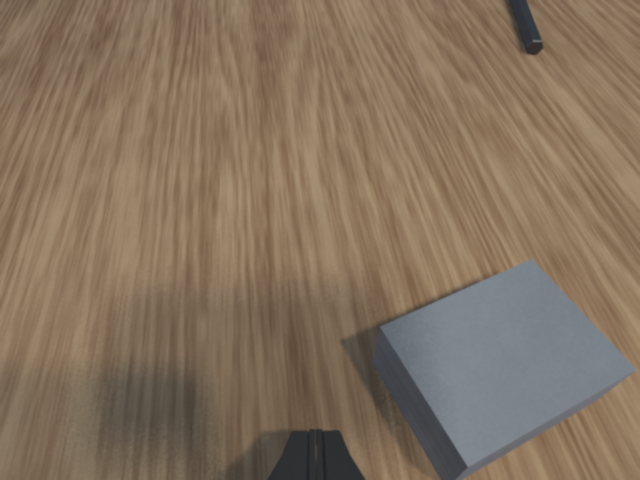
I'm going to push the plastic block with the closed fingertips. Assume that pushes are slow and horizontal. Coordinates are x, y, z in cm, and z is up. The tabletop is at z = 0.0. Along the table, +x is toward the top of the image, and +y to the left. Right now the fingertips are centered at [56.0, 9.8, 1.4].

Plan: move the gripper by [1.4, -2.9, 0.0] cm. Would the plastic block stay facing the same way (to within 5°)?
Yes
